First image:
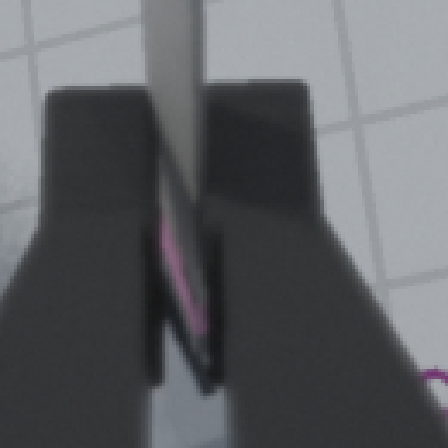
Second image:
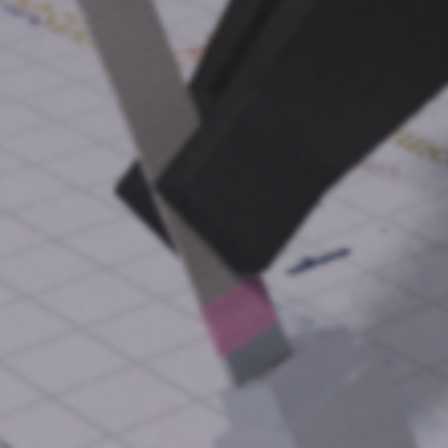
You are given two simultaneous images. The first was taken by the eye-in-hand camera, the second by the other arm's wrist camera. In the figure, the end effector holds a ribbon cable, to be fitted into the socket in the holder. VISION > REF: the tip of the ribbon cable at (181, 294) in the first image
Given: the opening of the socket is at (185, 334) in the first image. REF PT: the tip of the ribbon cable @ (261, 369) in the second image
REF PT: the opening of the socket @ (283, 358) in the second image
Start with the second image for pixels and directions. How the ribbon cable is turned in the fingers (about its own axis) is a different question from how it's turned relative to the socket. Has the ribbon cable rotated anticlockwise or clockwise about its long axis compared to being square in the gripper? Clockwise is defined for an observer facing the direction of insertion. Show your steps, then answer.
Across its leading end, its midline runs from (234, 388) to (288, 351)
Square in the fingers, that would run from (226, 388) to (296, 350)
So it's rolled about 17° anticlockwise
=> Anticlockwise
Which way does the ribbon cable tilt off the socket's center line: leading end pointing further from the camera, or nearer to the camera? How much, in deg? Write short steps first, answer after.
If it were straight, the ribbon cable would be seen about 76° from end-on
It's seen about 76° from end-on
Its tail end leans 76 - 76 = 0°
=> 0°
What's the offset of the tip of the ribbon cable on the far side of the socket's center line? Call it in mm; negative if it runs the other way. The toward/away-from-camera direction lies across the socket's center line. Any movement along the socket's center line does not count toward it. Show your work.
The second image: leading end at (261, 369), socket at (283, 358)
The first image: leading end at (181, 294), socket at (185, 334)
Let g be the gap along the axis, d the offset away from the second image's camera, and s the offset to the right in the second image
s ≈ -2.8 mm
In the second image it looks -0.2 mm out along the axis: 0.97 g + 0.24 d = -0.2
In the first image it looks -0.2 mm across the axis (right is positive): 0.89 d - 0.45 s = -0.2
Solving: g = 0.2 mm, d = -1.6 mm
=> -1.6
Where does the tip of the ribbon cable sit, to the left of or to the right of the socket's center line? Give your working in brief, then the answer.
Leading end at (261, 369), socket at (283, 358)
Gap along the axis ≈ 0.2 mm
Pushed straight in, it lands at (262, 370)
Its miss has a component of 23.8 px to the left
Scale that way ≈ 8.51 px/mm
Offset = 23.8 / 8.51 = 2.8 mm
=> Left
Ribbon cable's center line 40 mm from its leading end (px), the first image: (170, 33)
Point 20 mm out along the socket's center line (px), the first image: (181, 226)
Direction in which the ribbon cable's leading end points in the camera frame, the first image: [0.02, 0.41, 0.91]
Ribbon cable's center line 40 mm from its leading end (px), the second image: (128, 36)
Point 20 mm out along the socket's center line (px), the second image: (220, 198)
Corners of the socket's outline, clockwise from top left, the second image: (253, 378), (302, 341), (312, 339), (263, 376)
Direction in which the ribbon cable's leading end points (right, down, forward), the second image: [0.34, 0.86, 0.37]
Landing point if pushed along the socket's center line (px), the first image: (181, 295)
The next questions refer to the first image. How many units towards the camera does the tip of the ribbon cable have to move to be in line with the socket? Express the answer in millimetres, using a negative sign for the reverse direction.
+3.2
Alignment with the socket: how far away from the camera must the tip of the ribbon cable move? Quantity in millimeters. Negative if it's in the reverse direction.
-3.2
